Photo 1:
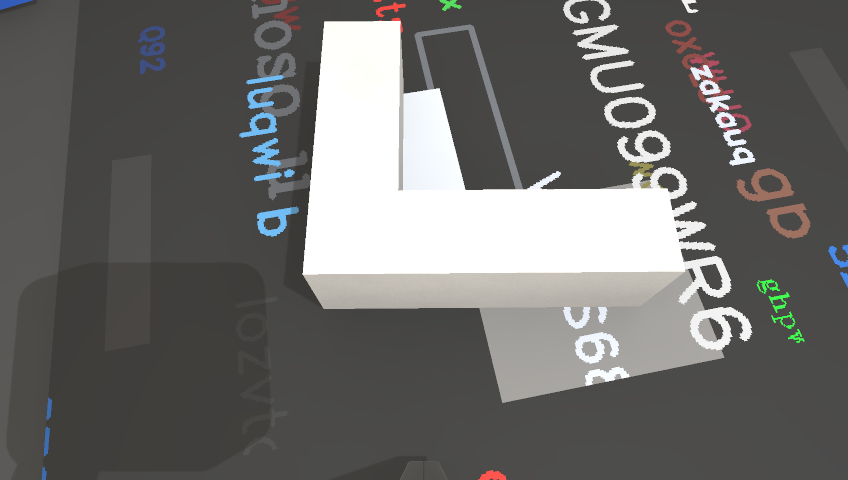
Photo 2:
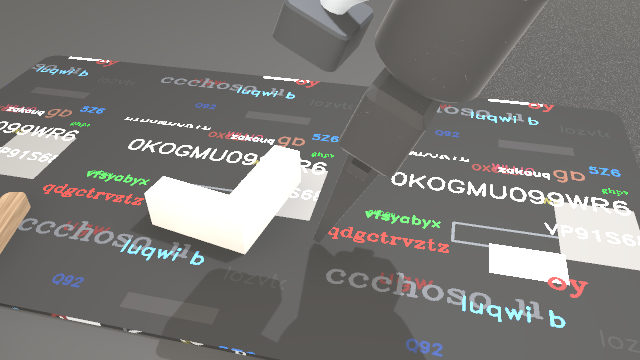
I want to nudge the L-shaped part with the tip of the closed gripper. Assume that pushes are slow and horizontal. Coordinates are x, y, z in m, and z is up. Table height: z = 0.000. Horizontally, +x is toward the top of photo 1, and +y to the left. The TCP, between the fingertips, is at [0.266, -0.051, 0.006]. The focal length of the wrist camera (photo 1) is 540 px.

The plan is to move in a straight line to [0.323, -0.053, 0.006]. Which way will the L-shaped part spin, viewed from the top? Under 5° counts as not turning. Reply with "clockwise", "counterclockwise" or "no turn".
no turn

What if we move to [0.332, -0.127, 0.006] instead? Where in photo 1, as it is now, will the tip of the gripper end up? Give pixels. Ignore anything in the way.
[681, 225]
